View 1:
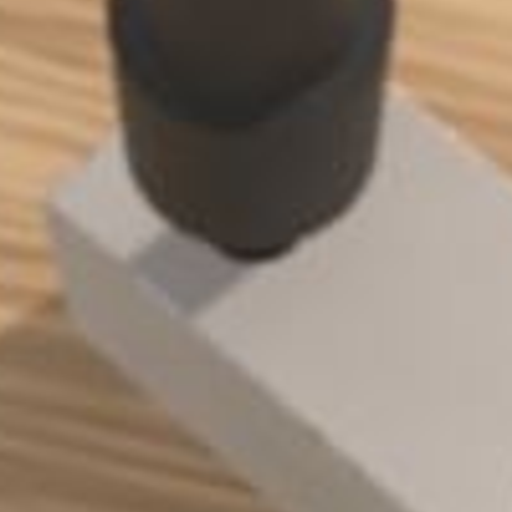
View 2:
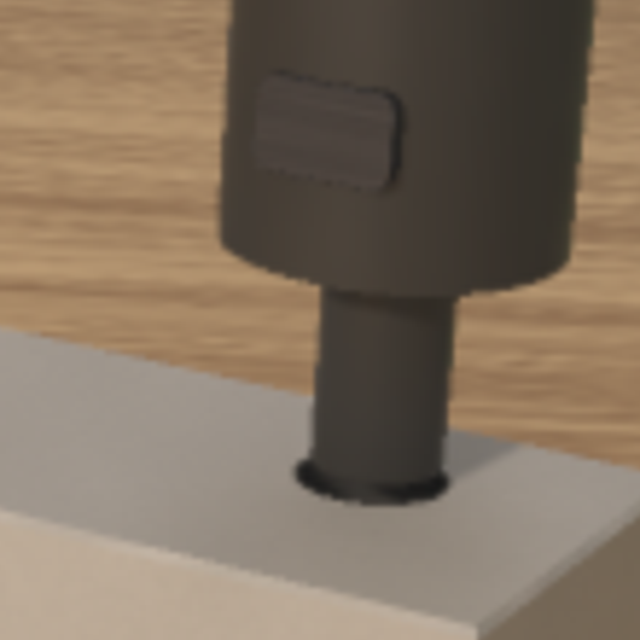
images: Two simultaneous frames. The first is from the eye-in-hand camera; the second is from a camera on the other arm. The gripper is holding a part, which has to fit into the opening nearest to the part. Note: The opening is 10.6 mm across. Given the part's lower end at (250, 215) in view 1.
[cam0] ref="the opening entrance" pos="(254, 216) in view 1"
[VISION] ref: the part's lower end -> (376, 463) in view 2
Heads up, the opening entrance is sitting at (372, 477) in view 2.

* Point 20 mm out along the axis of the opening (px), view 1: (253, 111)
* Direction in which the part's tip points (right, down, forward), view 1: [0.00, 0.32, 0.95]
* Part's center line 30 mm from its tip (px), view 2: (410, 24)
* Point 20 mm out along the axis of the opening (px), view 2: (395, 191)
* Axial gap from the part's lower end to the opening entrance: 0.9 mm
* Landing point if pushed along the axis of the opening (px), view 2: (375, 475)
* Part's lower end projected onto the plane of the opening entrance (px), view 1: (250, 219)

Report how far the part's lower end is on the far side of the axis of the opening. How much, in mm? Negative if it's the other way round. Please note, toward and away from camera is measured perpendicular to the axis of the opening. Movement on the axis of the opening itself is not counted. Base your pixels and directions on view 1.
-0.4
